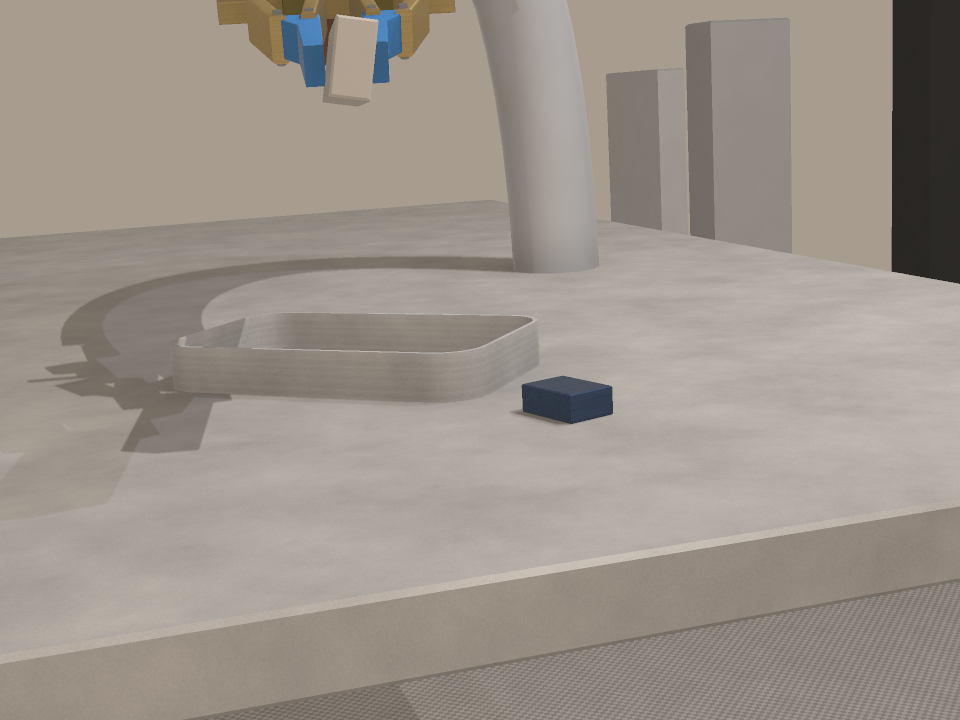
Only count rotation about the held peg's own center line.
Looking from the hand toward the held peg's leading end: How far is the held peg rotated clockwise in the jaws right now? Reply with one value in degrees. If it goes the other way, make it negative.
-10
